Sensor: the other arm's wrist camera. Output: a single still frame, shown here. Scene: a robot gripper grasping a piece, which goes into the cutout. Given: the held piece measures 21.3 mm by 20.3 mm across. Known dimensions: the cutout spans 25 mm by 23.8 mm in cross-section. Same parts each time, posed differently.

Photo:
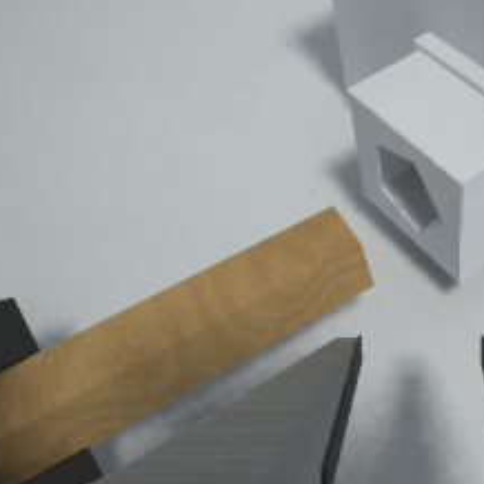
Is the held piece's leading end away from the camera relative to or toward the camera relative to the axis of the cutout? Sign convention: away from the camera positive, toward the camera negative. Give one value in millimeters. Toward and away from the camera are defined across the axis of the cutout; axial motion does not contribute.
5.9

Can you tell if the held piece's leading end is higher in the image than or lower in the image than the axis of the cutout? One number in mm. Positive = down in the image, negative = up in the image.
3.9

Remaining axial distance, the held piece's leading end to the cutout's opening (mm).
17.4 mm

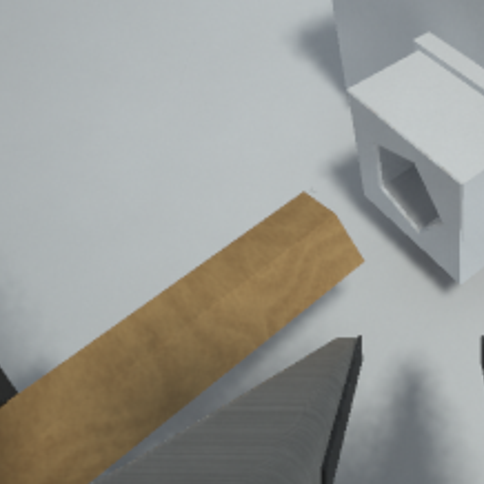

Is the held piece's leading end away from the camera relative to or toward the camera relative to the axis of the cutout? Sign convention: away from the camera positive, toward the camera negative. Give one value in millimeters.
-1.6

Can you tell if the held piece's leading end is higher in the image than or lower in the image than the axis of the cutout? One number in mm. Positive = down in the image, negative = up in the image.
-1.4

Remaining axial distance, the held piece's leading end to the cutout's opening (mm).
20.8 mm
